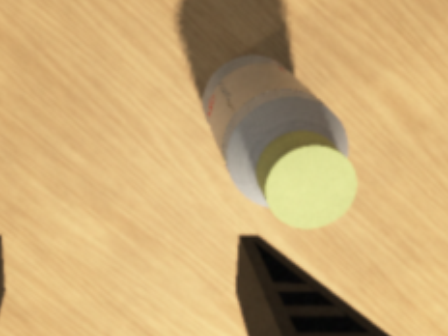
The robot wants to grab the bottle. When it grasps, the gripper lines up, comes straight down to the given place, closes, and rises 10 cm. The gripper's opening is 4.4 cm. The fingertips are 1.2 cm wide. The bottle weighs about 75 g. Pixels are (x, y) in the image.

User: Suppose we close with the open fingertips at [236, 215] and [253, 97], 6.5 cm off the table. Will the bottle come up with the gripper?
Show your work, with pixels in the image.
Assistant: Way in: clear.
The fingers overlap it by 2.2 cm from their tips.
They meet a corner or a slope.
That's too steep for friction to hold.
Answer: No.
